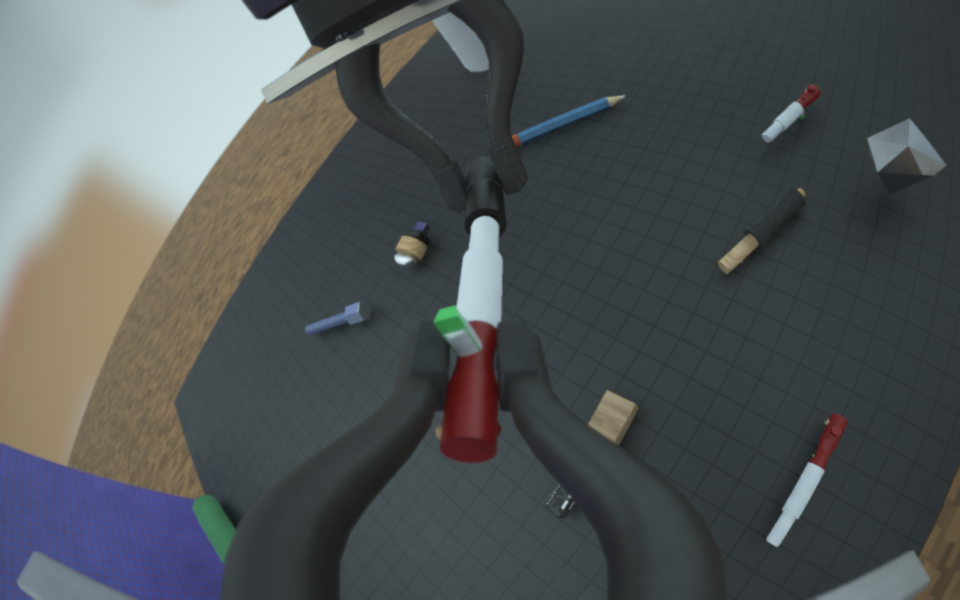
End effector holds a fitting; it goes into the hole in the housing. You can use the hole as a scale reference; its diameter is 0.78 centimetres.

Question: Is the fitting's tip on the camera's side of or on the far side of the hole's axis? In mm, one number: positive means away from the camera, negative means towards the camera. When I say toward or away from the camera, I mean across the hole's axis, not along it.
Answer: -6.6
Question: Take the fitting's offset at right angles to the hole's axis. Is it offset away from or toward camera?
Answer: Toward
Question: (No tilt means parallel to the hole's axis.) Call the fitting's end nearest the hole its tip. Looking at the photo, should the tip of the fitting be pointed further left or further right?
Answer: It should be pointed further left.
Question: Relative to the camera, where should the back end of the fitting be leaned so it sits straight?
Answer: Away from the camera
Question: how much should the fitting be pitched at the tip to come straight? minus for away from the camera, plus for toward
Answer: +2.2°
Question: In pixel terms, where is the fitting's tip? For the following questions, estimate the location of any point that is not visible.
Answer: (485, 225)
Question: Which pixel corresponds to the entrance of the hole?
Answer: (485, 225)
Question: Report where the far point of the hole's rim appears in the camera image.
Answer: (485, 235)
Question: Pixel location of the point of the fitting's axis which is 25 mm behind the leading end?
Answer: (480, 286)
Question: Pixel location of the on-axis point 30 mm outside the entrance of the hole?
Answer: (487, 296)
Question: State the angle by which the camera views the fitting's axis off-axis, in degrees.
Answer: 33.5
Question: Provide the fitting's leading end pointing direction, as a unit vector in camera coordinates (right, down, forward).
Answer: [0.05, -0.68, 0.73]
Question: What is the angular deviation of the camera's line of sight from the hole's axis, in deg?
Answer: 35.6
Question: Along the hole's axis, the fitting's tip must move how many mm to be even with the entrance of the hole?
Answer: 9.5 mm
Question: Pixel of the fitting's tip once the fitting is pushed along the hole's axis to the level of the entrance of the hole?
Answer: (484, 206)
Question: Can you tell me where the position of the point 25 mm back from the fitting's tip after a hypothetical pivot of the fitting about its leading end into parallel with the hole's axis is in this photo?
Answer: (487, 289)
